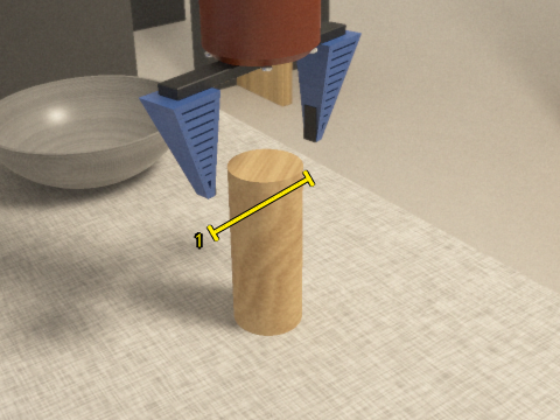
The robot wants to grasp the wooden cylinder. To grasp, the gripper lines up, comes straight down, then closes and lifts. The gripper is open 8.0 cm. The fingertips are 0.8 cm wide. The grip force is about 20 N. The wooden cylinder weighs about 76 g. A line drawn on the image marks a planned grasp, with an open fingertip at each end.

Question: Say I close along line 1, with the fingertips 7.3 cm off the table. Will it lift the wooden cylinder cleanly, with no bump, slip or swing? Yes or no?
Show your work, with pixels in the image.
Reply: Open fingertips: [213, 233] and [308, 178]
Way in: clear.
The fingers overlap it by 2.6 cm from their tips.
Width at the pads: 4.0 cm
Once gripped, the pads press on it head-on.
Weight: about 76 g
Center of mass: [266, 243], 0.3 cm horizontally from the middle of where it's gripped
The pads can hold that.
Answer: Yes
